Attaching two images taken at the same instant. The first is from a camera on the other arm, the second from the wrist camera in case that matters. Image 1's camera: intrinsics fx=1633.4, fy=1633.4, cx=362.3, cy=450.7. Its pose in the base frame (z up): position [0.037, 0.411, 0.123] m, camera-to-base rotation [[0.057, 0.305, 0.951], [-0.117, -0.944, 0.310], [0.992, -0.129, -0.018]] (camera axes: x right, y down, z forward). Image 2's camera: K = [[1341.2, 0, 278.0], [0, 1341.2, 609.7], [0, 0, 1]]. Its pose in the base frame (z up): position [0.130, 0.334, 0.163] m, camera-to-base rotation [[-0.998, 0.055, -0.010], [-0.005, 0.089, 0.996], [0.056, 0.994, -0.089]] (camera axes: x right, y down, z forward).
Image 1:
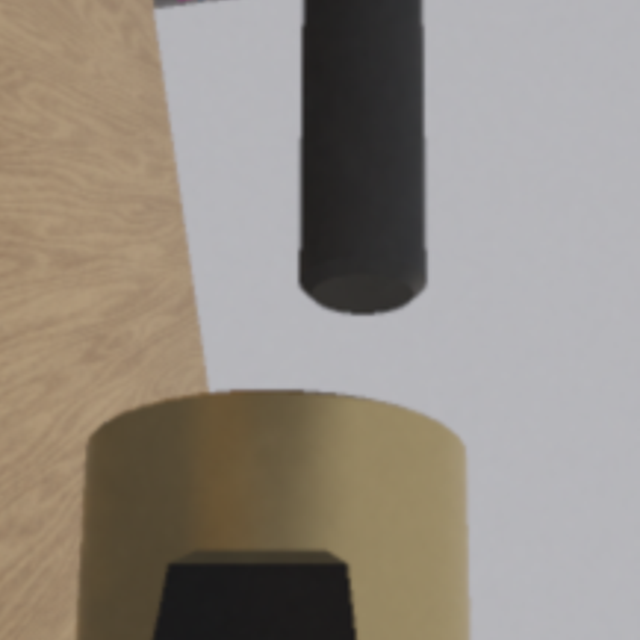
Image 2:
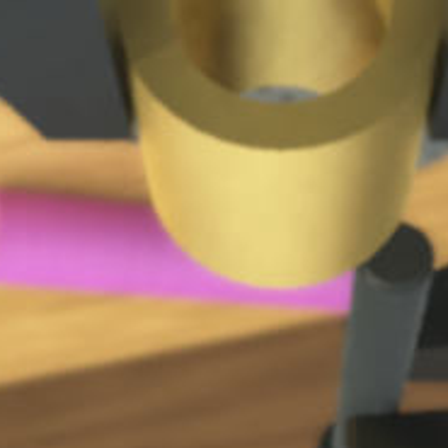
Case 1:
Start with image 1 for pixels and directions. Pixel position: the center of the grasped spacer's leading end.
[277, 451]
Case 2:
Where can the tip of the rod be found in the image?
[362, 295]
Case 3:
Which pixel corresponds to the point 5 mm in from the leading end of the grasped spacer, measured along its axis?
[276, 535]
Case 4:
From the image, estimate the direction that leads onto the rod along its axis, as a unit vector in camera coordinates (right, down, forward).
[0.00, -0.95, 0.31]
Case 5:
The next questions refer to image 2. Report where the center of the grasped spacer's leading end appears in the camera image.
[280, 166]
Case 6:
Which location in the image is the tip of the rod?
[396, 253]
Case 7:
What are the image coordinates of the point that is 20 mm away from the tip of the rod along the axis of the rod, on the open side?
[419, 122]
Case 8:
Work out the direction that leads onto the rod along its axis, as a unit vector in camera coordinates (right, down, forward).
[0.00, 0.20, 0.98]
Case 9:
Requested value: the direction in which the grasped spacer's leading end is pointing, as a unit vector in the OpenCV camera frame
[0.00, 0.20, 0.98]
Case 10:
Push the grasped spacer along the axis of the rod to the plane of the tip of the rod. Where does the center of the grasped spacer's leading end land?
[280, 200]
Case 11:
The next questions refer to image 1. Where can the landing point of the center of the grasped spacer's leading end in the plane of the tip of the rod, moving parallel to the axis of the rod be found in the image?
[279, 361]
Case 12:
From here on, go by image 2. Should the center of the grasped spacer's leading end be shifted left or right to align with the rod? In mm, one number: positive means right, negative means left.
+10
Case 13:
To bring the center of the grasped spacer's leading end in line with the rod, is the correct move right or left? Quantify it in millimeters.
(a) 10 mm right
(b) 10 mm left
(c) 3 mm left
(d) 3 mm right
a
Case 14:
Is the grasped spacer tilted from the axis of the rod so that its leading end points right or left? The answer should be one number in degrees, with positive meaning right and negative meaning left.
0
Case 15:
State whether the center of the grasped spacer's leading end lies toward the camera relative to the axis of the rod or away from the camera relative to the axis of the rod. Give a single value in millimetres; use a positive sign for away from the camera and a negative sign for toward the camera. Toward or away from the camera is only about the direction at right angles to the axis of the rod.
+4
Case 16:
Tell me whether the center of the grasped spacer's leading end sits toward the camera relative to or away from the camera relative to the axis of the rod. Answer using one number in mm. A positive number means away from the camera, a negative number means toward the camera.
+4
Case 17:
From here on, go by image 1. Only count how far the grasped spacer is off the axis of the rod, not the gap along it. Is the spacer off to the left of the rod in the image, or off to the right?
It's off to the left.
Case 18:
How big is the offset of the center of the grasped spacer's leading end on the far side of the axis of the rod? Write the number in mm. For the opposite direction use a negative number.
+10
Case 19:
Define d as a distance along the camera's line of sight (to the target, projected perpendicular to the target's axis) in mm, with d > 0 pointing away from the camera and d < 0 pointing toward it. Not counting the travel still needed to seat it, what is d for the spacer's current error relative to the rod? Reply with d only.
10
